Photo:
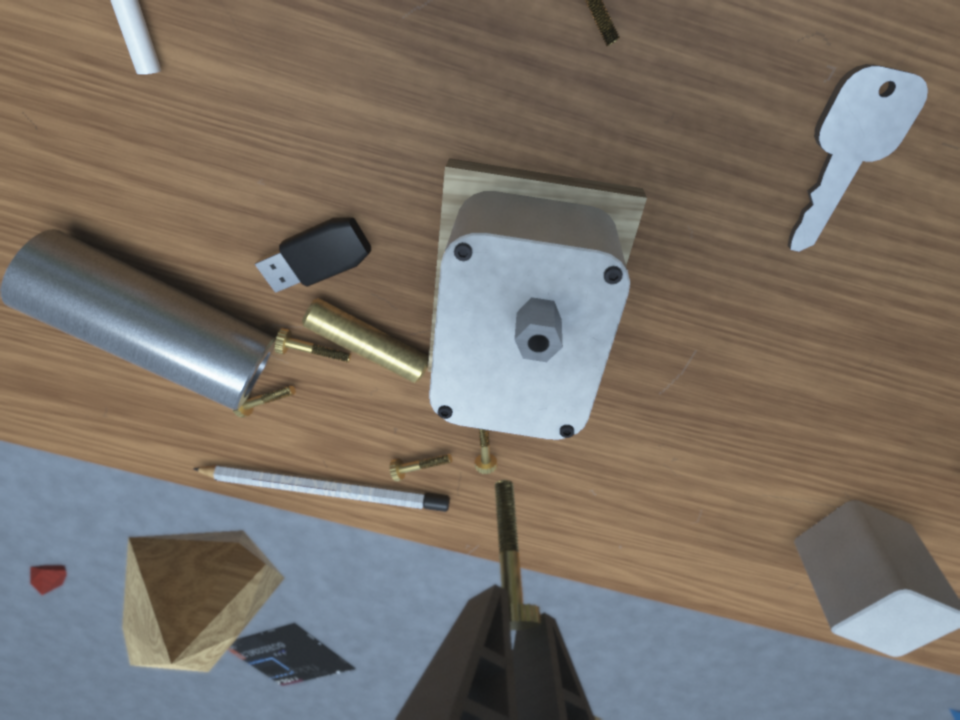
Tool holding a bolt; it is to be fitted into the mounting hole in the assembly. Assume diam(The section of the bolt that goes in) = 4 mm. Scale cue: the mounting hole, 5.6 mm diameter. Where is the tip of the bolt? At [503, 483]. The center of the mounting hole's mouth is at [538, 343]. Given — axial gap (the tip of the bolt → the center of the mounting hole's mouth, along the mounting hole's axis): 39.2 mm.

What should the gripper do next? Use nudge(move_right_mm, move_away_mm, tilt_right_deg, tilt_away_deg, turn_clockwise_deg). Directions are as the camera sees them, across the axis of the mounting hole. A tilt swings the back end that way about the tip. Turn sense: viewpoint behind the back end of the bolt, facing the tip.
nudge(6.2, -8.4, -8, -20, 0)
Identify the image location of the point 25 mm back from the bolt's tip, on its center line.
[513, 615]
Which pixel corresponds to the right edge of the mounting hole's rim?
[549, 344]
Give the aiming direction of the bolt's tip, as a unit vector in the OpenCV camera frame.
[-0.05, -0.82, 0.57]
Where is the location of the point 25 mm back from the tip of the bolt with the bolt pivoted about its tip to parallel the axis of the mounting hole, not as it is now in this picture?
[494, 596]
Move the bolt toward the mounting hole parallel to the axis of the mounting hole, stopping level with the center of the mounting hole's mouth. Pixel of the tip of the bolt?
[513, 369]
